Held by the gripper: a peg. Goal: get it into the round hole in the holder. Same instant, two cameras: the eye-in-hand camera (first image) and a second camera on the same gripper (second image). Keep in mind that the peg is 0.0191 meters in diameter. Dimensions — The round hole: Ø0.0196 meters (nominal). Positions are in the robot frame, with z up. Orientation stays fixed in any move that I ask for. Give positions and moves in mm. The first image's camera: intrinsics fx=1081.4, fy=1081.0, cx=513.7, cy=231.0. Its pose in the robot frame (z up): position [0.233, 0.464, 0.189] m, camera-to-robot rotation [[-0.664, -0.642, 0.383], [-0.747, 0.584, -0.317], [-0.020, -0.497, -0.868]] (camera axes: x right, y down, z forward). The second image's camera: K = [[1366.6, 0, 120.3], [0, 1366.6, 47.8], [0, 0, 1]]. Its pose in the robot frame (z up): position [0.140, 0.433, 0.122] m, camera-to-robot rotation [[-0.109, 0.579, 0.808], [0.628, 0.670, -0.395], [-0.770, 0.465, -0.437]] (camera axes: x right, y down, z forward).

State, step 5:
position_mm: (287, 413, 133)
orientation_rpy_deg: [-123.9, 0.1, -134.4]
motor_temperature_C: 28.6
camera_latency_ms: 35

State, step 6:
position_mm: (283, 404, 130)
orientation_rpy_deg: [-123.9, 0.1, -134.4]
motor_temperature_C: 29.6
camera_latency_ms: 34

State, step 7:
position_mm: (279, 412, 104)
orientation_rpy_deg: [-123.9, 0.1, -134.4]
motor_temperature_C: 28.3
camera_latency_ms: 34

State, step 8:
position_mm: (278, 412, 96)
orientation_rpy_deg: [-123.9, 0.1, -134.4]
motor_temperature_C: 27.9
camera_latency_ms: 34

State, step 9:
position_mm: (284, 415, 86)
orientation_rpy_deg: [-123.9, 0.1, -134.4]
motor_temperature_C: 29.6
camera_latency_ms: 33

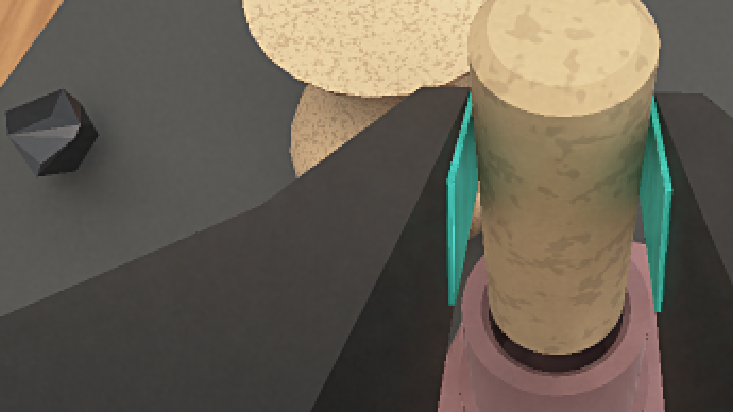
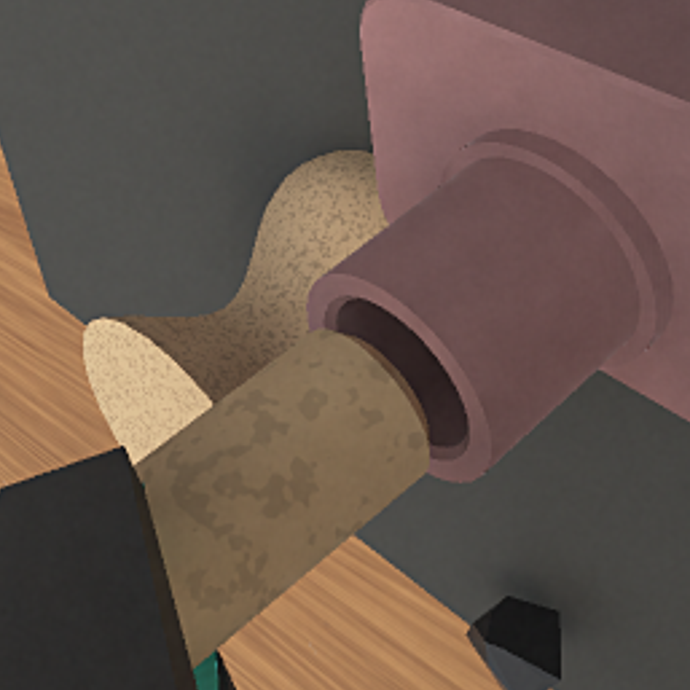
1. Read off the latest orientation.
[-123.9, 0.1, -134.4]
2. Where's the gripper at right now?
(284, 415, 86)
